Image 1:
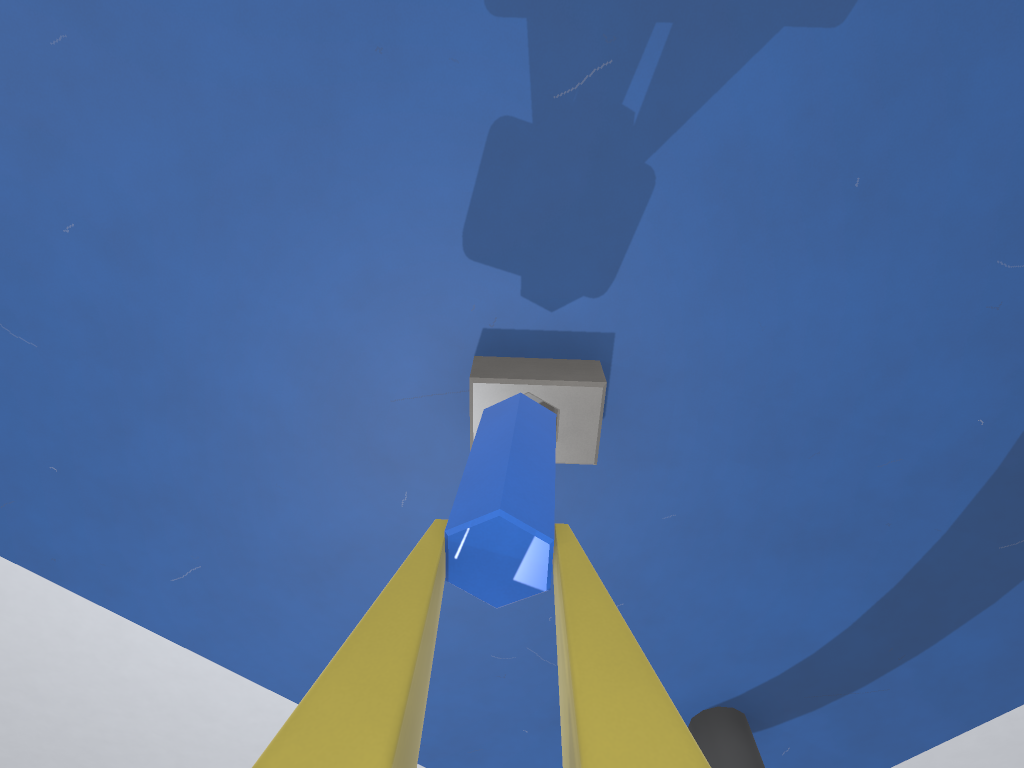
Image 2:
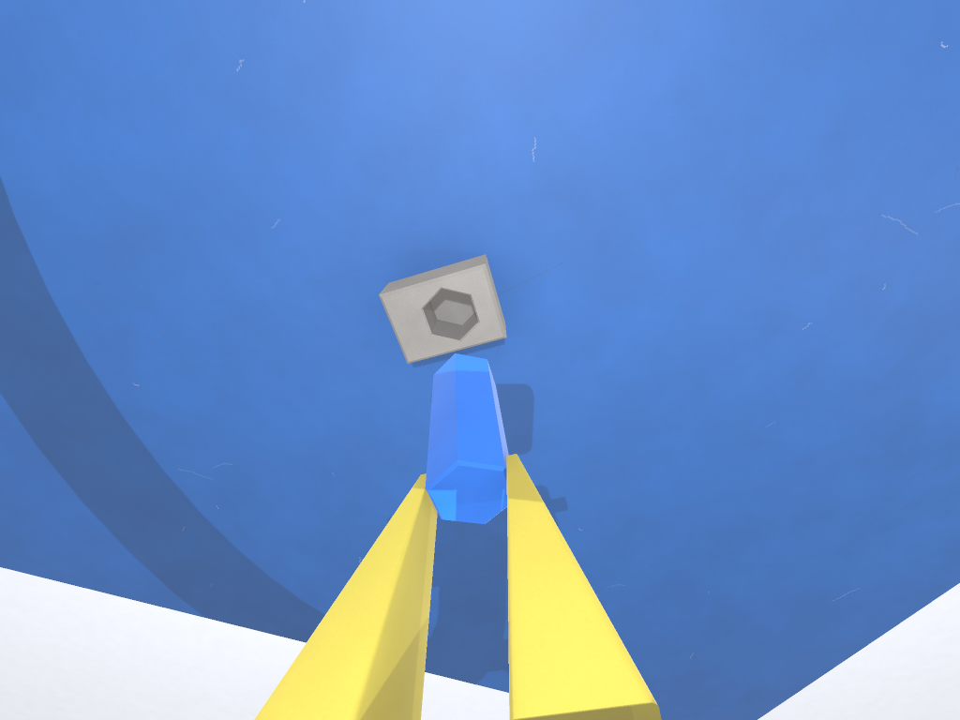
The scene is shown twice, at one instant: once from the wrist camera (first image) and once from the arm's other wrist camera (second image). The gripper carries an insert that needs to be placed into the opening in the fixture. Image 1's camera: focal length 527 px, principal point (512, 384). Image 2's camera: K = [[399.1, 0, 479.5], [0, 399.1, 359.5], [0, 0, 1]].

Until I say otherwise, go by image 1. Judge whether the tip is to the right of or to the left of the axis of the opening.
Left
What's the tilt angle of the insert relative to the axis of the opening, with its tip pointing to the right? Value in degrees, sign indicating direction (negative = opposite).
4
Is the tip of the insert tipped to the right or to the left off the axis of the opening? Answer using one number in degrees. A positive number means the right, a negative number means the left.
4
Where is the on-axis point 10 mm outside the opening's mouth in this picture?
(527, 434)
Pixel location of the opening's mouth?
(526, 424)
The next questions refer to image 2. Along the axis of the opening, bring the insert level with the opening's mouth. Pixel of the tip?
(468, 346)
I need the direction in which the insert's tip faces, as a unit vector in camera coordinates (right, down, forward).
[-0.06, -0.48, 0.88]
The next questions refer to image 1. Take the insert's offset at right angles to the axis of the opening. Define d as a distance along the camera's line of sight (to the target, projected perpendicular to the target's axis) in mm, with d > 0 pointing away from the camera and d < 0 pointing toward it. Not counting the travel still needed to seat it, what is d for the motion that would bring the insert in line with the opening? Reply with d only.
23.6
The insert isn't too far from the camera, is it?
No, it isn't.
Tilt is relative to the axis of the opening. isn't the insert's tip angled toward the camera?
no
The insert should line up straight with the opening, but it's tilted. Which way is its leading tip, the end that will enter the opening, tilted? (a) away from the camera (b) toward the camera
a
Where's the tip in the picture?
(519, 429)
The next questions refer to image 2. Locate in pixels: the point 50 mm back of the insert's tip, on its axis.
(468, 437)
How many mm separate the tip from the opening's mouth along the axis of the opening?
44.5 mm
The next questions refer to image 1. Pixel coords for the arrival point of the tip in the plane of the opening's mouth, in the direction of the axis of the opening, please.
(519, 384)
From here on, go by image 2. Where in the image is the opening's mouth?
(450, 315)
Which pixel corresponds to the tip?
(465, 379)
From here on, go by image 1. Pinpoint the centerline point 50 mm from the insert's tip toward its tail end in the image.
(508, 495)
